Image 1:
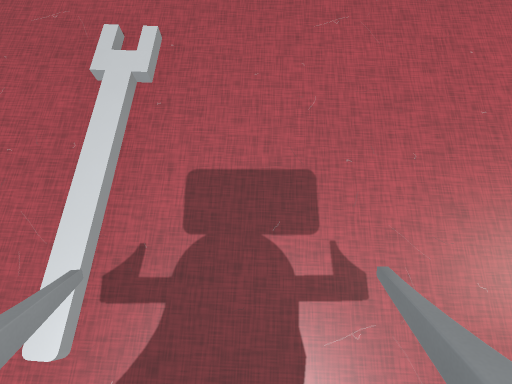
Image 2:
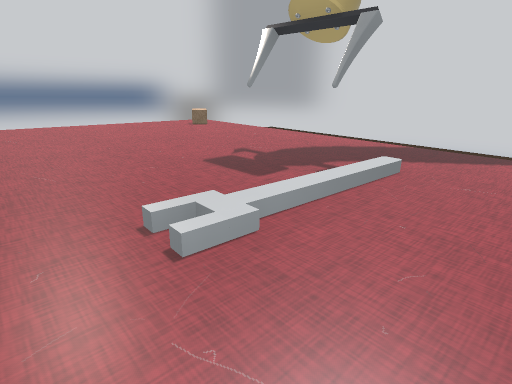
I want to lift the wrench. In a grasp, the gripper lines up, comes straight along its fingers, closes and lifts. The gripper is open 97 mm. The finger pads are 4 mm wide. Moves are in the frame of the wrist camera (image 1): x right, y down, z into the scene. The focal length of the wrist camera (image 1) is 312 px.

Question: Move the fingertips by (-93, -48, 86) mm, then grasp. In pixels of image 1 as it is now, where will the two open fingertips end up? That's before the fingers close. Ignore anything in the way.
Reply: (7, 157) and (166, 155)

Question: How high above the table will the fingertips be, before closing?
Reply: 4 mm

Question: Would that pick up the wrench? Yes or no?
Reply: Yes

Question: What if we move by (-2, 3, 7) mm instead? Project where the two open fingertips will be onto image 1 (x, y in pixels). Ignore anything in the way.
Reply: (89, 276) and (364, 273)

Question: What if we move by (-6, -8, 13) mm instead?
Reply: (85, 243) and (345, 240)

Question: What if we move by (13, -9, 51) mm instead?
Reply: (167, 228) and (363, 226)

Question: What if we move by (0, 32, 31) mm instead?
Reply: (122, 329) and (348, 327)

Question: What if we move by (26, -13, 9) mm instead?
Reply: (168, 231) and (439, 228)

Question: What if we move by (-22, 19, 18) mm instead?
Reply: (50, 311) and (300, 308)

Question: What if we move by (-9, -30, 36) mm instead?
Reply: (107, 186) and (324, 183)
